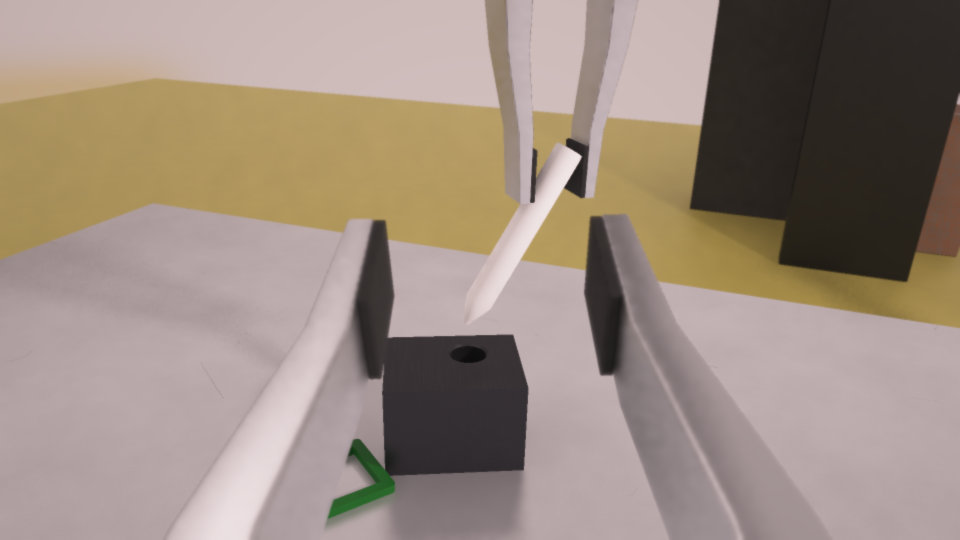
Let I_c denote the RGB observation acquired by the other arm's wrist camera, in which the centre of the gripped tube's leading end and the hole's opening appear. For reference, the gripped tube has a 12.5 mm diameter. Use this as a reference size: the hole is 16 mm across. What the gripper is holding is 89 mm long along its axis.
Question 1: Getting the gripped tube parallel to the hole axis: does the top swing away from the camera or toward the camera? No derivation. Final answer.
toward

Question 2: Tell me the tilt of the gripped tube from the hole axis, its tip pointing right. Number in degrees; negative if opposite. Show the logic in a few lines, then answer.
Tip at (465, 323)
50 mm back along its center line: (523, 227)
If it were straight, that would be at (467, 217)
The difference has a component of 56.8 px right
At about 2.33 px/mm, that's 56.8 / 2.33 = 24.4 mm
Its top leans asin(24.4 / 50) = 29° that way, so its tip points left
=> -29

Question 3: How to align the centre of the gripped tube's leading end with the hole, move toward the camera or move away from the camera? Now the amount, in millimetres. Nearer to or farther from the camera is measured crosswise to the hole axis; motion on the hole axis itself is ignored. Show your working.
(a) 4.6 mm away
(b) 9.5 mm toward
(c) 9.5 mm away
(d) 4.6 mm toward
Tip at (465, 323), hole at (468, 352)
Gap along the axis ≈ 12.6 mm
Pushed straight in, it lands at (465, 347)
Its miss has a component of 5.0 px away from the camera
Scale that way ≈ 1.09 px/mm
Offset = 5.0 / 1.09 = 4.6 mm
=> d

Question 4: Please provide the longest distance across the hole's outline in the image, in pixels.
36 px

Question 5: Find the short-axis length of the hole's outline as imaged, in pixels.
18 px

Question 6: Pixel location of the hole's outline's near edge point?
(468, 361)

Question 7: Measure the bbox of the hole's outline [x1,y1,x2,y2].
[450, 344, 486, 361]

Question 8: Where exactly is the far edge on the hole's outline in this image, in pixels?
(468, 344)

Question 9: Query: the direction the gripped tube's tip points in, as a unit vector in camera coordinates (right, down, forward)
[-0.51, 0.85, 0.15]

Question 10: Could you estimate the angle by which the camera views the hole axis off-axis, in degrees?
61°

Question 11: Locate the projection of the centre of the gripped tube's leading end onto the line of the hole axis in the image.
(468, 327)
